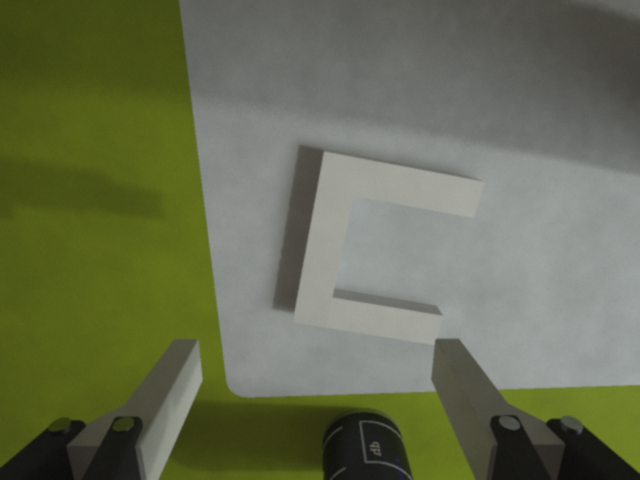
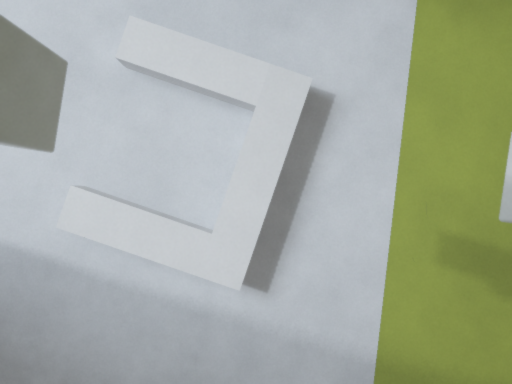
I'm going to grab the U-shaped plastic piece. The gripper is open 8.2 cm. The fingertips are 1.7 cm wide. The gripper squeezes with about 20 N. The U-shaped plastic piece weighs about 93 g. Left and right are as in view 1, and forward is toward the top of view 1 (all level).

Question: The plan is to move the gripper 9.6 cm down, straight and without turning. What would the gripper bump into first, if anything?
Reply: Nothing

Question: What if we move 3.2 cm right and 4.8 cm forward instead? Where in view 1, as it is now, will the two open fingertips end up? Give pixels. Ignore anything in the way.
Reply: [286, 227] and [545, 227]
